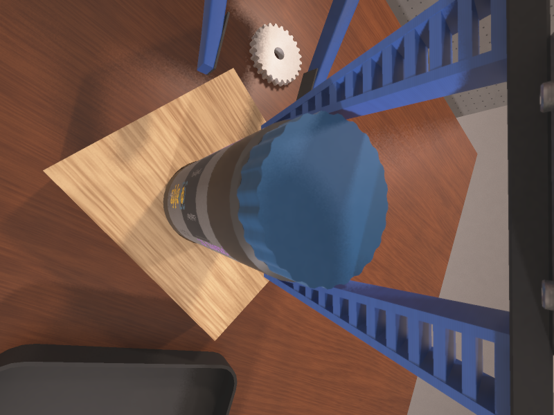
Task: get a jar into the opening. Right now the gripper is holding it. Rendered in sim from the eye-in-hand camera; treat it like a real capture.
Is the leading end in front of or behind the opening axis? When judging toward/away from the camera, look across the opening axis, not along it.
in front

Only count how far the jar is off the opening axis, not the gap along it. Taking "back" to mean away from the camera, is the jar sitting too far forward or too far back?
too far forward
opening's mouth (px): (209, 202)
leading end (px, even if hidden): (204, 202)
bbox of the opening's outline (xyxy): [163, 160, 247, 244]
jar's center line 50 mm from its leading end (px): (232, 202)
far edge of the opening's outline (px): (247, 202)
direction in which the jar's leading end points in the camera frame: [-0.55, 0.00, 0.84]
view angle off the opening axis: 18°
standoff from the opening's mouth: 2.1 mm
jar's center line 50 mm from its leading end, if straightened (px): (232, 202)
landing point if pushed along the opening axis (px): (204, 202)
